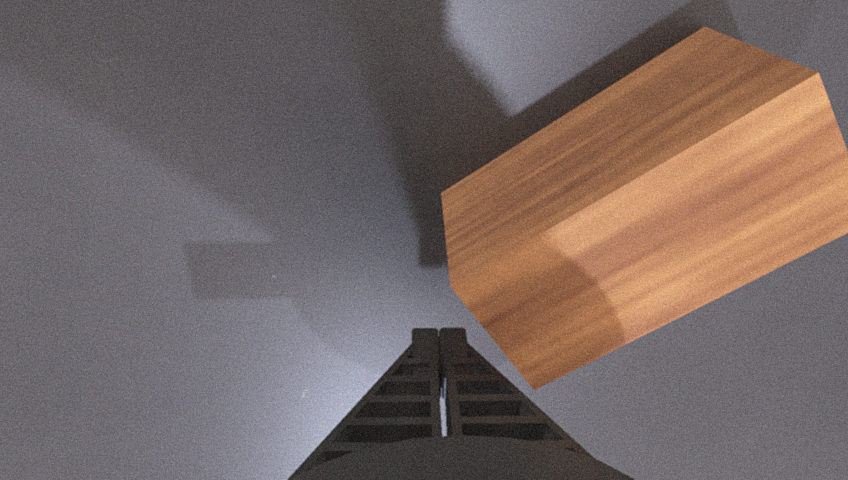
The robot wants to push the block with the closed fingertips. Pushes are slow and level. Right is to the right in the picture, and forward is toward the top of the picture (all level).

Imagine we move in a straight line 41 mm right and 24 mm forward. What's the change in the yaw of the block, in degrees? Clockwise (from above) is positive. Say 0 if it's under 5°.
-38

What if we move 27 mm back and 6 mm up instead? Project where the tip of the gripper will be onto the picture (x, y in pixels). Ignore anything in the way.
(438, 431)
